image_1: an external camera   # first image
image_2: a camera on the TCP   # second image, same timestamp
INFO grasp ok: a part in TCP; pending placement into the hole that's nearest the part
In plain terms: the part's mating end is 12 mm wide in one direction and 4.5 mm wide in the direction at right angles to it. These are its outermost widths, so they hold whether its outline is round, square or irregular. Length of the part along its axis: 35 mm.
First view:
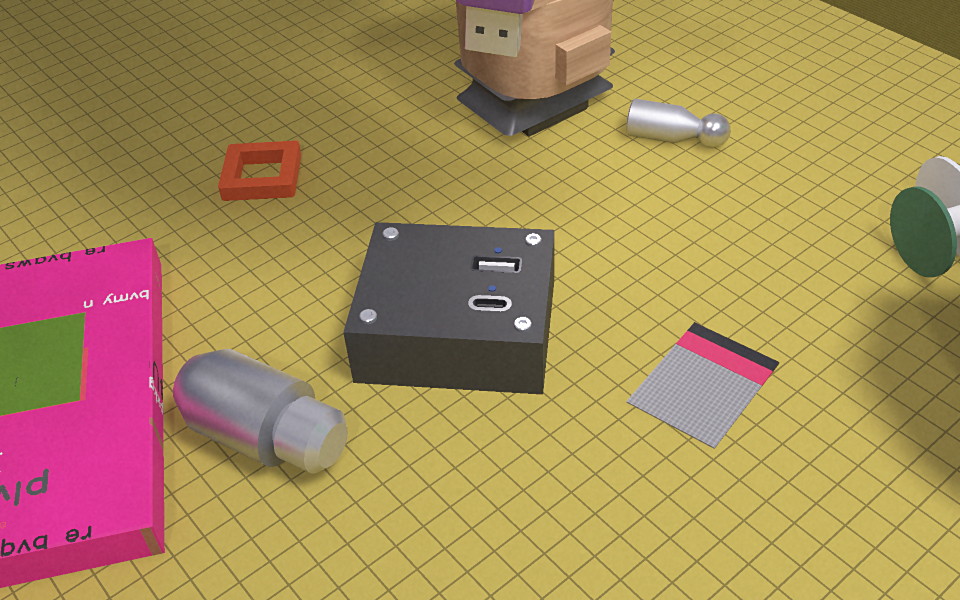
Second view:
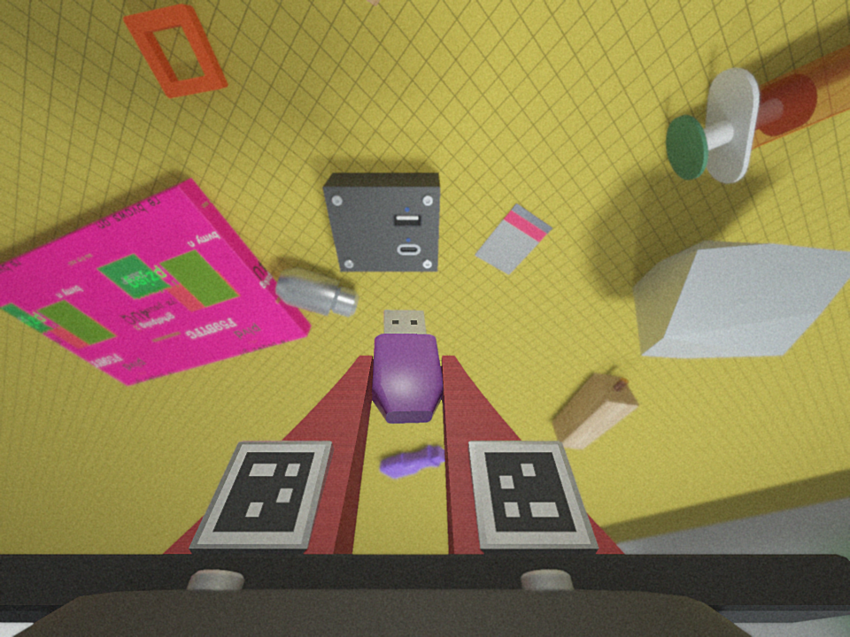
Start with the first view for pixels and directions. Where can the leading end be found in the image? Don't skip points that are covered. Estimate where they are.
[492, 48]
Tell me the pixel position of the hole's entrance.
[496, 264]
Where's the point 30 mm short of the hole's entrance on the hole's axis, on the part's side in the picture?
[491, 175]
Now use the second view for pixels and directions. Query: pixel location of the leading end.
[403, 315]
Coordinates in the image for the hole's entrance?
[407, 220]
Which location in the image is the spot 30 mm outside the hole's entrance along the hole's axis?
[404, 253]
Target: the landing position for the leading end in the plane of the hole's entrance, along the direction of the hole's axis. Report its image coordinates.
[410, 221]
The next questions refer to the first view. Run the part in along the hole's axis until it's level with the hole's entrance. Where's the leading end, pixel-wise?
[501, 264]
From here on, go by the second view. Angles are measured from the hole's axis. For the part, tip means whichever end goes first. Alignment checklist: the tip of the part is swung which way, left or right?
left
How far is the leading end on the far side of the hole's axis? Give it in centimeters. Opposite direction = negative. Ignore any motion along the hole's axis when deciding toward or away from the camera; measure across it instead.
0.01
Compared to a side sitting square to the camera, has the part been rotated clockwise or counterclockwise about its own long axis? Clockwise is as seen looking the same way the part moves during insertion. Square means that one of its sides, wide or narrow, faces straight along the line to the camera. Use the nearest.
clockwise
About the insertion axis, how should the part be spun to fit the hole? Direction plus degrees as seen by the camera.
CCW 6°
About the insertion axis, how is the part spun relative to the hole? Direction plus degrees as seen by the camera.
CW 6°
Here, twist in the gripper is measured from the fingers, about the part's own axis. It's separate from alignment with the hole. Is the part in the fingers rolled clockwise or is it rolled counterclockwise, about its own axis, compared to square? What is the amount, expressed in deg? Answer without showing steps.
clockwise, 6°
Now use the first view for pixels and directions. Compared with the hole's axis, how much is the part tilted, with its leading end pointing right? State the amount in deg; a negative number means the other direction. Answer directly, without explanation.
-5
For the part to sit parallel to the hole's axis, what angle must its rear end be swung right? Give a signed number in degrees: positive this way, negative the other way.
-5
